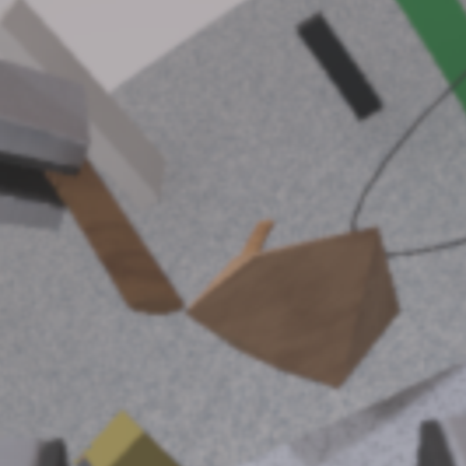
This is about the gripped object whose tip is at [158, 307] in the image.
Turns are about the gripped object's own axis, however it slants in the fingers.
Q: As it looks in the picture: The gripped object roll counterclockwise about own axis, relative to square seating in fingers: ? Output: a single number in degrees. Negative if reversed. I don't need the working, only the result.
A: -11.0

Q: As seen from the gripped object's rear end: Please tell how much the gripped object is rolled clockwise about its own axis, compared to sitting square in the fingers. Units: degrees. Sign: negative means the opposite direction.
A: -11.0
